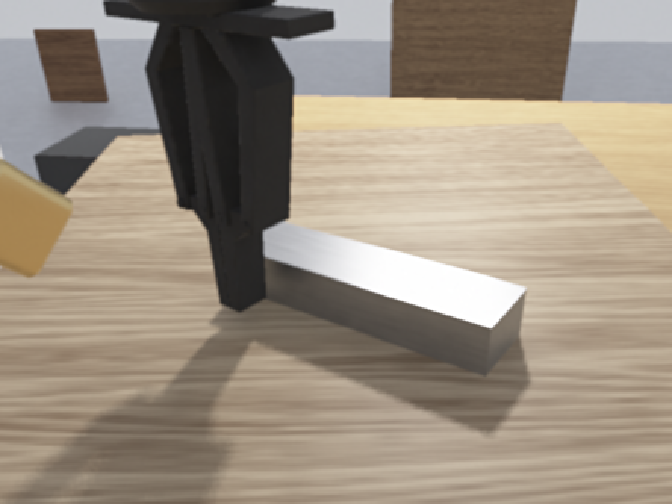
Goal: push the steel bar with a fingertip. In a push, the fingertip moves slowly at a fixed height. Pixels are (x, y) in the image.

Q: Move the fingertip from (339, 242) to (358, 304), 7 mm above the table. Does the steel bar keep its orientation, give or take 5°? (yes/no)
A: no

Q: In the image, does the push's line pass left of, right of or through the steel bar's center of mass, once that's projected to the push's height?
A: Left of it

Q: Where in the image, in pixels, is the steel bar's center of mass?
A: (369, 288)

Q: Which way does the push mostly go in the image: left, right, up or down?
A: down
